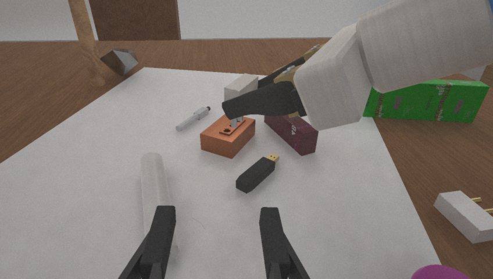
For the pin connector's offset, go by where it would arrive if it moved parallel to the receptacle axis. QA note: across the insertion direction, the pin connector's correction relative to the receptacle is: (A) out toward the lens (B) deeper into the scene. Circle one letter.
B
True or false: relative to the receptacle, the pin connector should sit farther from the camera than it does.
True
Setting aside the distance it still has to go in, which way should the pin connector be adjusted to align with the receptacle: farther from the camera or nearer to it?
Farther
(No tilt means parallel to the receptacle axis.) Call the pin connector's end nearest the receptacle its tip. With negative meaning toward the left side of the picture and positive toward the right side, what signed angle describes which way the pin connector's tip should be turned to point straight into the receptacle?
+2.5°
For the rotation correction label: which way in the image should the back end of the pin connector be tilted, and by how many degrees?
Left, 2.5°
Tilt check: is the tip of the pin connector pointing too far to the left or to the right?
left
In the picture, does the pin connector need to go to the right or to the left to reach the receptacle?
It needs to go to the left.
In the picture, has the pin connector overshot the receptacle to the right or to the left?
It has overshot to the right.
